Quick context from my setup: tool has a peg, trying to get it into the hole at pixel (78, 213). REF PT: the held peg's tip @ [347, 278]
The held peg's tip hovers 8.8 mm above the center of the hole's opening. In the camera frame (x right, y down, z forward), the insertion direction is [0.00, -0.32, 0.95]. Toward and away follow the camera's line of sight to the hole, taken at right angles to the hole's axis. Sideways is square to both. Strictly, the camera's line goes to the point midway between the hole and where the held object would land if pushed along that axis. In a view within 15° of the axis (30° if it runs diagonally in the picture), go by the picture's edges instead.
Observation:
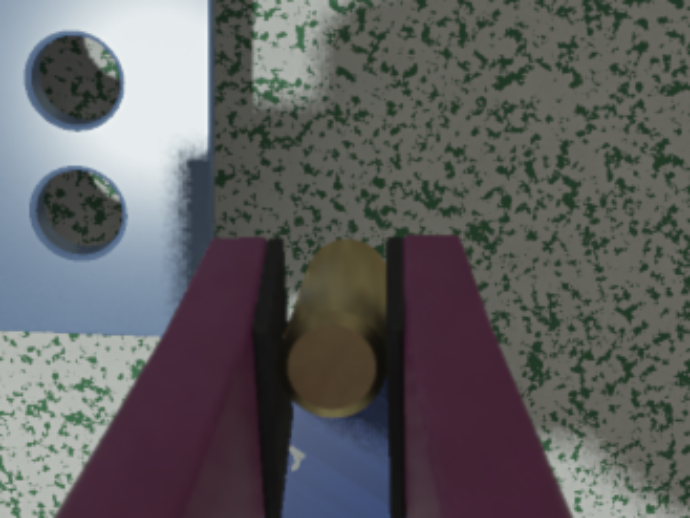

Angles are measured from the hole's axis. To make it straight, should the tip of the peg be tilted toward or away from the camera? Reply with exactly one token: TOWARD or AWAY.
TOWARD
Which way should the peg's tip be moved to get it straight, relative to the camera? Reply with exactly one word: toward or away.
toward
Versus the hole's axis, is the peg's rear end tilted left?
Yes
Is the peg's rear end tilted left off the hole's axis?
Yes
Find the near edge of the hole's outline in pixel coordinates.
[95, 175]
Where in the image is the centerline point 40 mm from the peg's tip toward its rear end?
[335, 346]
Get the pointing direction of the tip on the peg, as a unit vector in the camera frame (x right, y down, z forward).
[0.00, -0.22, 0.98]
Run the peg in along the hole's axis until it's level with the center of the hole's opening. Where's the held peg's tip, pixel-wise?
[349, 261]
